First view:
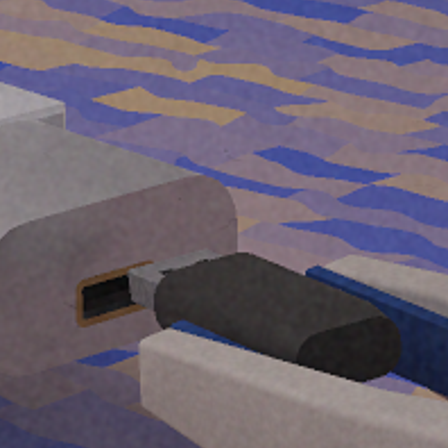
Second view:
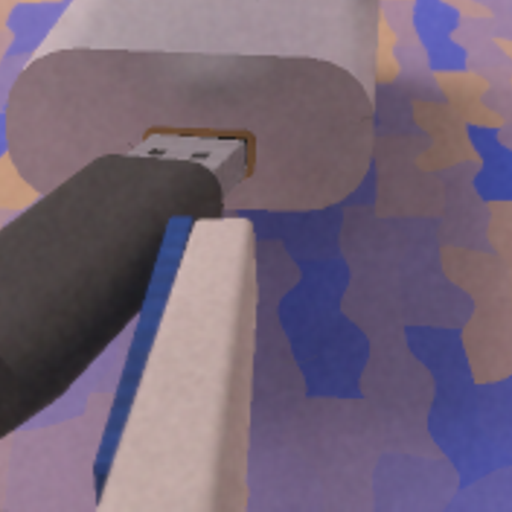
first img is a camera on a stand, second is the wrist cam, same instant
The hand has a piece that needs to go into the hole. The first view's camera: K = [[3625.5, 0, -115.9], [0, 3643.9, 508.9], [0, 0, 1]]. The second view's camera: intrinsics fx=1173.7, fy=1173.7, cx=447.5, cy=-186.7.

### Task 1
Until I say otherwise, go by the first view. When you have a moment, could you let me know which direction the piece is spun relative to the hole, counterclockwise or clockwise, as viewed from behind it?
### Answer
Counterclockwise
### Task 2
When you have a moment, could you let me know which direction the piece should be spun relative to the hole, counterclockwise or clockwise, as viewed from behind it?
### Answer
Clockwise
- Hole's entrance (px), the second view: [199, 152]
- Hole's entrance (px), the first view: [116, 293]
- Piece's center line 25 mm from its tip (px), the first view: [254, 313]
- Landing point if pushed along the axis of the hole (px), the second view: [210, 119]
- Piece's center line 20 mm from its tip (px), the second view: [119, 225]
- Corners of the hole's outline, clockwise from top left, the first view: [81, 287], [150, 267], [150, 299], [82, 320]
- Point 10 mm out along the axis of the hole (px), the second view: [186, 193]
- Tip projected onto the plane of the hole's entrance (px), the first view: [123, 258]
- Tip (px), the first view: [169, 274]
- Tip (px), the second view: [199, 154]
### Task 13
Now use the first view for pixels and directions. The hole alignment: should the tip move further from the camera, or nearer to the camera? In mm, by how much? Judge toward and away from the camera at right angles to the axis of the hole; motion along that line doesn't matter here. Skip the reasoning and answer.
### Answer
1.1 mm further
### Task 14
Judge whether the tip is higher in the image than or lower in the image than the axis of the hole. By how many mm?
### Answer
4.8 mm higher
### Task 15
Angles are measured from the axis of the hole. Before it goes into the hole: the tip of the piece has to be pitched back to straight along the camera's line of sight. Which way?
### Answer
Toward the lens
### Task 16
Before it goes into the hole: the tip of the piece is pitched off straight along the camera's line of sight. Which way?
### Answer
Away from the lens
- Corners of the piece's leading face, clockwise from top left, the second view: [152, 133], [245, 140], [246, 176], [153, 169]
